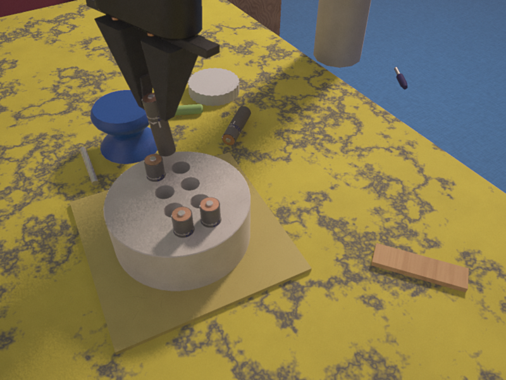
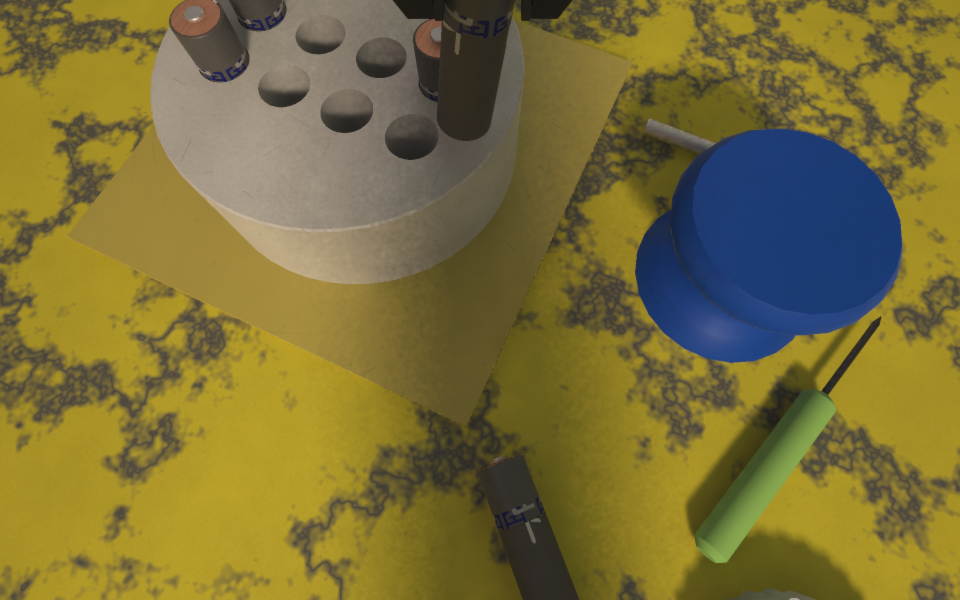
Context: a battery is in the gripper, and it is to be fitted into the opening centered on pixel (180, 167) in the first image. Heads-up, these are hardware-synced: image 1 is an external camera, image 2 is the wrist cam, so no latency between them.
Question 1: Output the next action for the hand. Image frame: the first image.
Tilt the battery's rear end 6° right and 4° towards the camera, pivoting on its tip. Move the battery 9 mm right and 12 mm towards the camera. Then slide it straight in.
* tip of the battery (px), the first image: (167, 151)
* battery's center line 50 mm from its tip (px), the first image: (151, 97)
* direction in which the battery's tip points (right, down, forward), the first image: [0.11, 0.73, 0.68]
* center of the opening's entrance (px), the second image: (411, 136)
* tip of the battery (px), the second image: (464, 119)
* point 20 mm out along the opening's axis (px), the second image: (401, 87)
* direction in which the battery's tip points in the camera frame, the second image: [-0.11, 0.37, 0.92]
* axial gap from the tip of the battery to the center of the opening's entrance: 9 mm
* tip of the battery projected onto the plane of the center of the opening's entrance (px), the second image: (465, 138)
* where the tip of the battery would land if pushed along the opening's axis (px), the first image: (168, 159)

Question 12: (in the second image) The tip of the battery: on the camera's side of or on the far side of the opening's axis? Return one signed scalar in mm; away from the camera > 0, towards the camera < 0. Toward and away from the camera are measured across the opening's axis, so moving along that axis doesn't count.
-3

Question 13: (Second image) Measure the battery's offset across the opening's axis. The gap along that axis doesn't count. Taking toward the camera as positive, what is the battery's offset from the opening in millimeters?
3 mm
